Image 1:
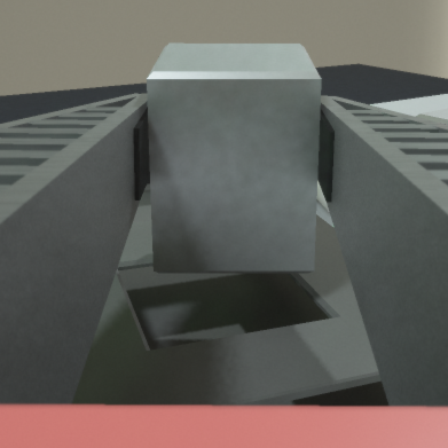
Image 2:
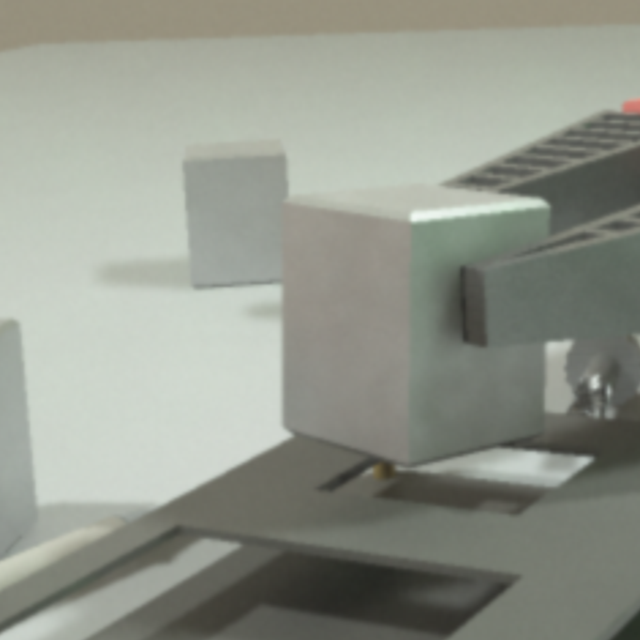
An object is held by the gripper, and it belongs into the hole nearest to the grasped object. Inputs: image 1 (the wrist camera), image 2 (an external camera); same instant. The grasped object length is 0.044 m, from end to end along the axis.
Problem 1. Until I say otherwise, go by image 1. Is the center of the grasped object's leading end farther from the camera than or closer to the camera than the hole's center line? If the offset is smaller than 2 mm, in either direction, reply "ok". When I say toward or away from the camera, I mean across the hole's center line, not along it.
farther

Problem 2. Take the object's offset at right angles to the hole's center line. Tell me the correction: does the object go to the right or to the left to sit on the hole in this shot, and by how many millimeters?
To the left, 3.7 millimeters

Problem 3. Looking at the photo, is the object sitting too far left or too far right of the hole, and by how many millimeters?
Too far right, 3.7 mm

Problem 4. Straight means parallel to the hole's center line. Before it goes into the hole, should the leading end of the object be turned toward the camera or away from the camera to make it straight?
toward

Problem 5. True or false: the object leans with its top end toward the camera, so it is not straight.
True

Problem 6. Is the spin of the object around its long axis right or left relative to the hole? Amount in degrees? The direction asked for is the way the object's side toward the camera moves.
left, 19 degrees

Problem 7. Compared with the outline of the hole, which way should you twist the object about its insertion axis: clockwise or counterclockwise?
Twist it counterclockwise.

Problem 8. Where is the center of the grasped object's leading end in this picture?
[234, 239]

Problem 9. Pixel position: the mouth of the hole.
[217, 287]

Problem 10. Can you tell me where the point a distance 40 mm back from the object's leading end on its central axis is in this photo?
[234, 72]

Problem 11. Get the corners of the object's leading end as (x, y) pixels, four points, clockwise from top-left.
[173, 212], [295, 212], [307, 273], [159, 273]

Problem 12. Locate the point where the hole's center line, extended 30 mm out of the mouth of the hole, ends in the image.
[218, 158]

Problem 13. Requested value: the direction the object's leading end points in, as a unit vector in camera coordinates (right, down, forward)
[-0.01, 0.96, 0.28]

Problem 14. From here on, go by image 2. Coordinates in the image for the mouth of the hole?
[463, 468]

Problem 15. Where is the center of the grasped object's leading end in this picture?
[412, 436]

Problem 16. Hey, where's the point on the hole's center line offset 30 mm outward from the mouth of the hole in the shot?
[457, 309]

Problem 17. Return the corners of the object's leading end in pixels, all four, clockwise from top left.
[291, 433], [416, 407], [534, 438], [408, 468]

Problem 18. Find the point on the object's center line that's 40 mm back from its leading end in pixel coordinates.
[415, 217]

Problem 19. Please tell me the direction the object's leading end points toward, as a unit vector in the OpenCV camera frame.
[-0.01, 0.99, 0.16]

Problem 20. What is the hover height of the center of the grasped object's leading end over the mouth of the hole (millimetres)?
7.7 mm

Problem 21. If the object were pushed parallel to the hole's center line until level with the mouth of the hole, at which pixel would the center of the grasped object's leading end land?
[414, 476]

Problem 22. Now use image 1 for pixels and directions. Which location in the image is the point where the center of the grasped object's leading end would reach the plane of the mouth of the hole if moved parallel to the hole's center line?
[233, 270]

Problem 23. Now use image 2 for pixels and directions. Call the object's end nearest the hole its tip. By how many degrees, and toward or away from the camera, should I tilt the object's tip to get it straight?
2 degrees, away from the camera.

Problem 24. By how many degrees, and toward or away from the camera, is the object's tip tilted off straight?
2 degrees, toward the camera.
